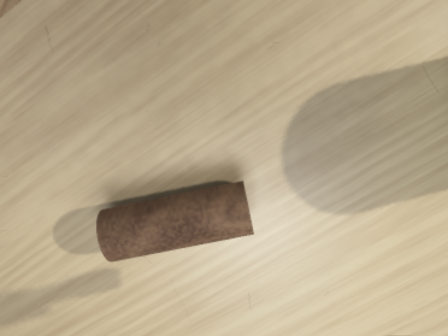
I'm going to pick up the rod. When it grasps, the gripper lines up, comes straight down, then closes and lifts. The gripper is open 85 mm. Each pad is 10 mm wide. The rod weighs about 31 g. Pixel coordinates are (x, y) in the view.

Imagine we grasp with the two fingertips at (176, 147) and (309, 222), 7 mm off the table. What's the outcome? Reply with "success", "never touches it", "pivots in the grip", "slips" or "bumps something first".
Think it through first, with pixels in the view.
Way in: clear.
The fingers overlap it by 21 mm from their tips.
They meet a corner or a slope.
That's too steep for friction to hold.
Answer: slips
